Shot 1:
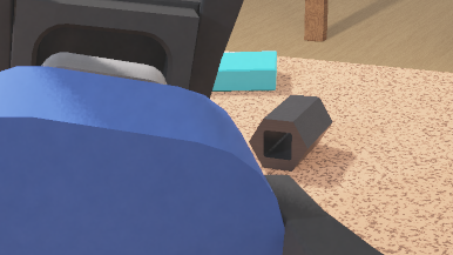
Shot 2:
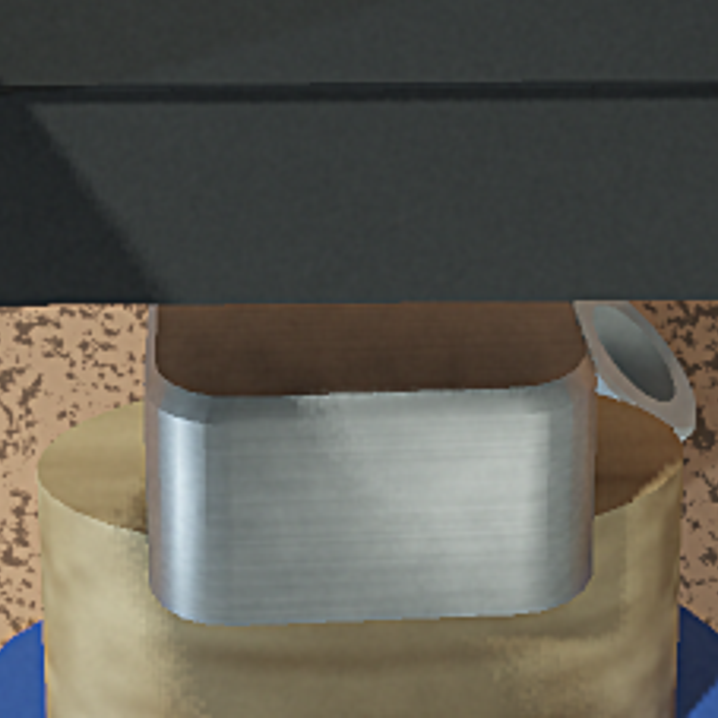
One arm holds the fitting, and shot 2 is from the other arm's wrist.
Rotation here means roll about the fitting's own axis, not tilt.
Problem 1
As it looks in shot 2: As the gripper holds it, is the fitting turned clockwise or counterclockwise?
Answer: counterclockwise
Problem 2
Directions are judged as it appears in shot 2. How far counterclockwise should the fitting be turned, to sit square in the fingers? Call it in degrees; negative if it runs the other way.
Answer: -8
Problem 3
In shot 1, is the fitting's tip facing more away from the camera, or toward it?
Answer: away
